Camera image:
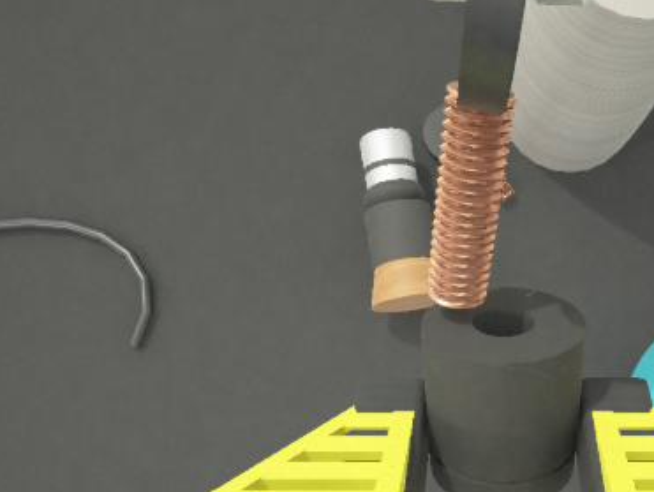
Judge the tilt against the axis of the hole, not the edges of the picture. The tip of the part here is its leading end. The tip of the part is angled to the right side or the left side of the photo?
It is angled to the left side.

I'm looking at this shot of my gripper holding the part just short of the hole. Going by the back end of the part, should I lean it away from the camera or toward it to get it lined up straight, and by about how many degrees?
Away from the camera, 2.0°

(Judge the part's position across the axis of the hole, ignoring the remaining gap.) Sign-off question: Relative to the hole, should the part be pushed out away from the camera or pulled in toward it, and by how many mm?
In toward the camera, 2.1 mm

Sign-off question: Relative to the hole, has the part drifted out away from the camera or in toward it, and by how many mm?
Out away from the camera, 2.1 mm

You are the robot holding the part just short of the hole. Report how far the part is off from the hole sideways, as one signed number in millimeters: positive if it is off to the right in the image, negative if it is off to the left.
-6.2 mm

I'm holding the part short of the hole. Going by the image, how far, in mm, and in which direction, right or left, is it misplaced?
6.2 mm, left

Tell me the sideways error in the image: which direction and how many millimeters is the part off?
Left, 6.2 mm
